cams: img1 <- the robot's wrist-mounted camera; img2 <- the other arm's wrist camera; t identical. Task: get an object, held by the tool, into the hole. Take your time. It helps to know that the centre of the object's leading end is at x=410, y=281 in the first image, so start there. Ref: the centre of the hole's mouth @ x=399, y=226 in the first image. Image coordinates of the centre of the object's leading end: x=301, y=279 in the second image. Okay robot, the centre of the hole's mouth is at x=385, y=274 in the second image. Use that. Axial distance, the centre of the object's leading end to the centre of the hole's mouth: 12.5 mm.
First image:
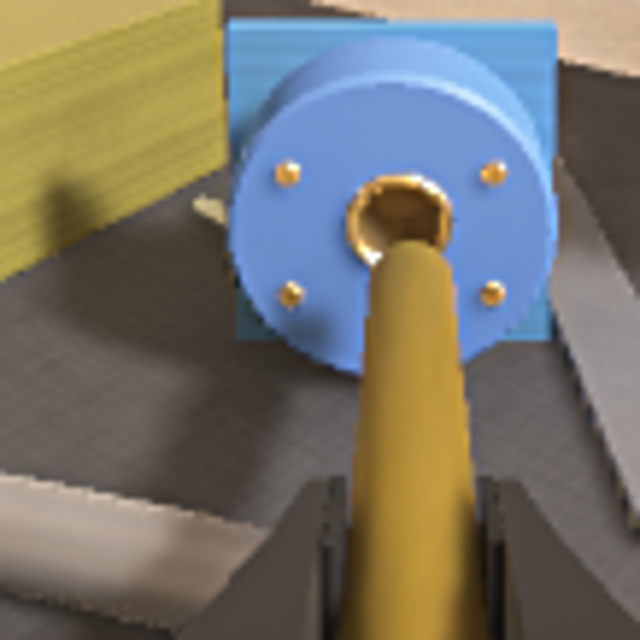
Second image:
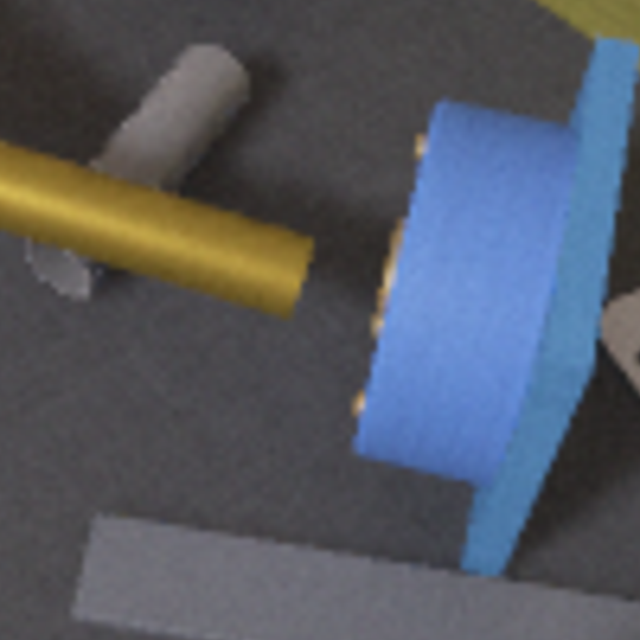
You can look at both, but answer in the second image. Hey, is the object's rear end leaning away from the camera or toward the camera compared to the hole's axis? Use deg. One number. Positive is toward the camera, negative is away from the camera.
6
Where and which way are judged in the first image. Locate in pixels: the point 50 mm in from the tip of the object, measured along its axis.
x=412, y=435
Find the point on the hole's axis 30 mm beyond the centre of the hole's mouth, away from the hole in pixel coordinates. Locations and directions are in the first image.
x=398, y=318
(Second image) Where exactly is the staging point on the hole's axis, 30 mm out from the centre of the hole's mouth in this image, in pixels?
x=195, y=231
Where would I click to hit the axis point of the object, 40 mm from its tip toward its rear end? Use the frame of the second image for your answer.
x=54, y=202
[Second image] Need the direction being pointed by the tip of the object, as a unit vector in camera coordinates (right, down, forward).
[0.95, 0.30, -0.02]
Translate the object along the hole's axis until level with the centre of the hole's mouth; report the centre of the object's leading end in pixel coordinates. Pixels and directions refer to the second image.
x=380, y=297
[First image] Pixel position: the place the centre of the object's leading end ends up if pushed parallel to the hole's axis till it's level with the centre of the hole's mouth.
x=410, y=245
